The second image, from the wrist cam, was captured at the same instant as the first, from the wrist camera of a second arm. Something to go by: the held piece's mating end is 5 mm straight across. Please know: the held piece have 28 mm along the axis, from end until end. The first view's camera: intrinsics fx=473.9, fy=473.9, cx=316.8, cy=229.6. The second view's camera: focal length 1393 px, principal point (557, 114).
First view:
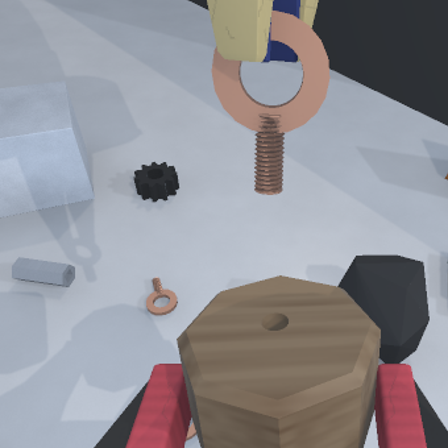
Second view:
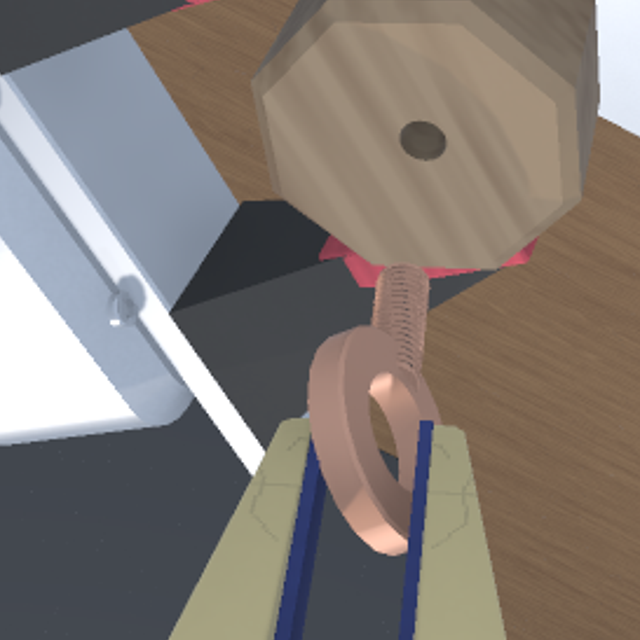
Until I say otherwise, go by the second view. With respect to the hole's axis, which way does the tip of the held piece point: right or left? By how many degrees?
8° left
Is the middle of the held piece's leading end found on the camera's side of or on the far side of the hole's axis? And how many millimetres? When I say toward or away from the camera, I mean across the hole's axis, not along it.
2.8 mm to the camera's side
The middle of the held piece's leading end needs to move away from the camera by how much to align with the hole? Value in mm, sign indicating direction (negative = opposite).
2.8
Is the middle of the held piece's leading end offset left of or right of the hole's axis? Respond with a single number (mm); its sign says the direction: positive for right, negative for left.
2.9
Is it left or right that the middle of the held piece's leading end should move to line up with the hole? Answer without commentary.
left
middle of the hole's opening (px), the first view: (275, 321)
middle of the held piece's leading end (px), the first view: (268, 190)
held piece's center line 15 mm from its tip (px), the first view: (270, 101)
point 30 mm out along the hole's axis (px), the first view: (265, 175)
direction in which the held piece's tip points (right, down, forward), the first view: [-0.06, 0.93, 0.37]
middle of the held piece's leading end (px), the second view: (403, 281)
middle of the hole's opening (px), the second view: (422, 140)
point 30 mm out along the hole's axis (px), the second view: (355, 324)
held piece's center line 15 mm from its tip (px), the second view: (389, 399)
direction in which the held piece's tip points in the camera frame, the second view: [-0.01, -0.56, 0.83]
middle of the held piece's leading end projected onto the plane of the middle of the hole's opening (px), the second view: (455, 130)
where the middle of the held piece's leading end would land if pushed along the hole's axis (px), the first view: (275, 308)
